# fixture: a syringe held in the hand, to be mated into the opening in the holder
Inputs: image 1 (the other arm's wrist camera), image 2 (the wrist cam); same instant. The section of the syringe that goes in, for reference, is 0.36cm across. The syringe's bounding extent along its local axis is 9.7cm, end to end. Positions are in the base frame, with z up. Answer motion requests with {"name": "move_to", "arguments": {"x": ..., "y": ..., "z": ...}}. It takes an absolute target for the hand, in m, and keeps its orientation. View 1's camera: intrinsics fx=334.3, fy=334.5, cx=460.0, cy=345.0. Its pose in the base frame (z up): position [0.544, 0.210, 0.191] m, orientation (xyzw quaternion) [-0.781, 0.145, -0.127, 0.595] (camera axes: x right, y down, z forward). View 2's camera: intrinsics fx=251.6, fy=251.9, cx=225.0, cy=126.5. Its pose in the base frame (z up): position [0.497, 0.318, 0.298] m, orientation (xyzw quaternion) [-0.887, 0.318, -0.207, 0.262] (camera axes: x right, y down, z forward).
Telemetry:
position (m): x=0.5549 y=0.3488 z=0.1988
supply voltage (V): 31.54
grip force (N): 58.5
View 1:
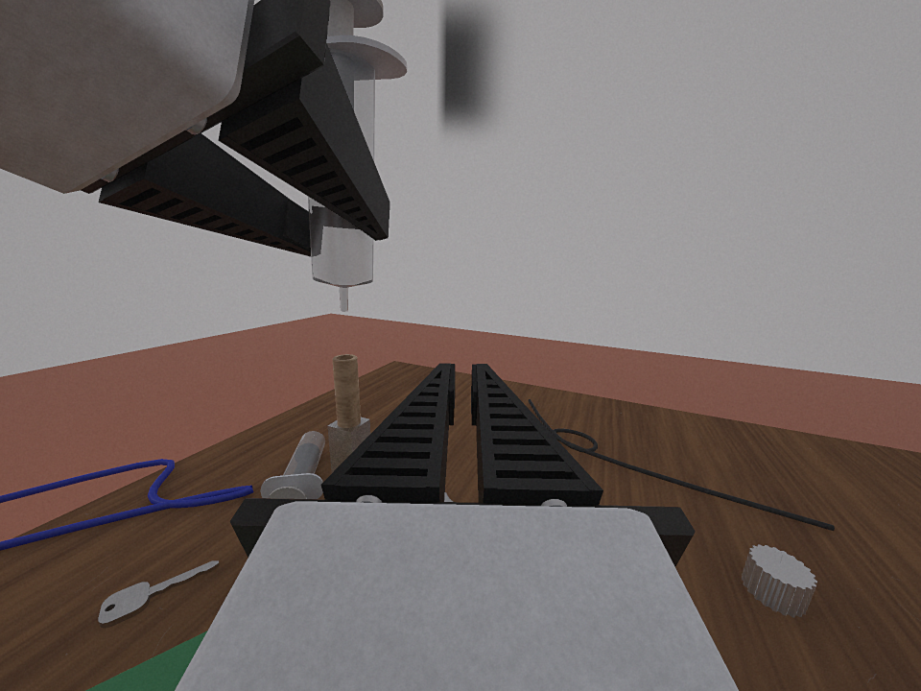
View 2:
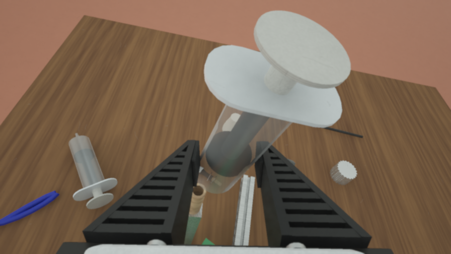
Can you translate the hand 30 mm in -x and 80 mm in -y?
{"name": "move_to", "arguments": {"x": 0.5249, "y": 0.2688, "z": 0.1988}}
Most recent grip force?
58.5 N
